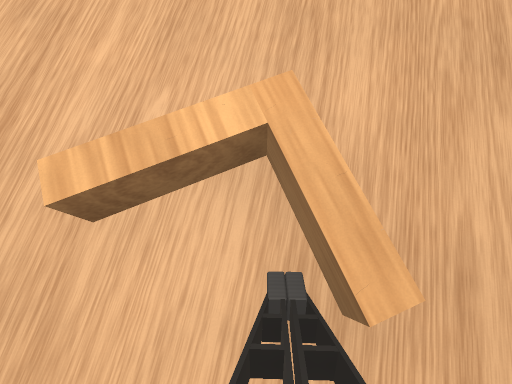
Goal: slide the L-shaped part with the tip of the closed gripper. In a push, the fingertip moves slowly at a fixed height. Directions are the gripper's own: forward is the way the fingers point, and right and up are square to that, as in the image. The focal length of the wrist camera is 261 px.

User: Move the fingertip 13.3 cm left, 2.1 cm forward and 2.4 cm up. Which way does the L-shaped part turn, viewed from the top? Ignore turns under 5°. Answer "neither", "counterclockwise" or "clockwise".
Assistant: neither

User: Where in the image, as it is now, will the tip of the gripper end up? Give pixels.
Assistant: [15, 207]

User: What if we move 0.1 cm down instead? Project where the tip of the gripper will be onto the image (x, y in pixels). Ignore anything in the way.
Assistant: [284, 283]
